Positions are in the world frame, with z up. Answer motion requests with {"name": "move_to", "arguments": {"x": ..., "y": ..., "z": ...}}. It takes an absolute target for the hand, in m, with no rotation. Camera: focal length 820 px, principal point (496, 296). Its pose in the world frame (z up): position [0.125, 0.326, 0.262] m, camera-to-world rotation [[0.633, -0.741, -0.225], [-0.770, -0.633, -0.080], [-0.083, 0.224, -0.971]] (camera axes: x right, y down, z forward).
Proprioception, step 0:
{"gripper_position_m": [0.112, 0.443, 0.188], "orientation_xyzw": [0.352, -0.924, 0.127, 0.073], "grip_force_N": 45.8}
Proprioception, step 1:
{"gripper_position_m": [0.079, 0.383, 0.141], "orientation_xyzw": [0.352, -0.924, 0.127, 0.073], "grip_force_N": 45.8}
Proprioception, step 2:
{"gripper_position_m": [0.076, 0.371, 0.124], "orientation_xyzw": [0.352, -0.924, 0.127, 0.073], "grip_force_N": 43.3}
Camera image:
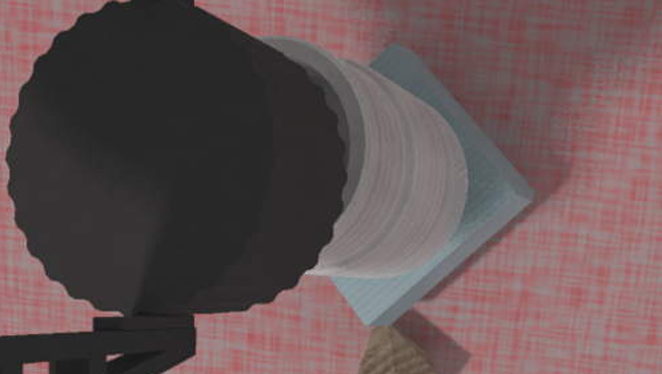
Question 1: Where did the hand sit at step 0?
[0.112, 0.443, 0.188]

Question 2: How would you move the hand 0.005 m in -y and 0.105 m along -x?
{"name": "move_to", "arguments": {"x": -0.029, "y": 0.366, "z": 0.124}}
